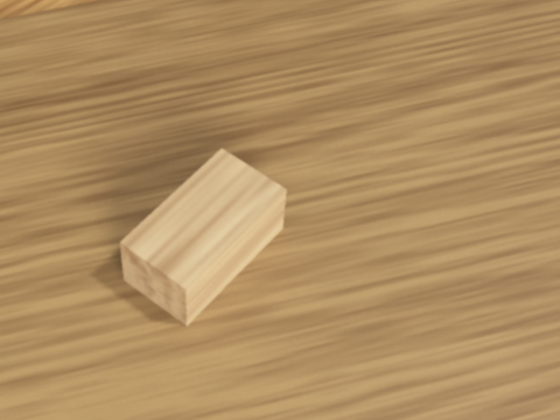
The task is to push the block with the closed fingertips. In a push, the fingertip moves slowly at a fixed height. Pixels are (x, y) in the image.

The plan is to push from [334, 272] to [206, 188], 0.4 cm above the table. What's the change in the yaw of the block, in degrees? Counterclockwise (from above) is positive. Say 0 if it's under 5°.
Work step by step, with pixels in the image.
In the image, it goes mostly left.
The center of mass is at [204, 235]. Projected to the push's height, it's at [204, 245].
The push's line passes above the center of mass.
Pushing left, above the center of mass, turns it counterclockwise.
Answer: 66
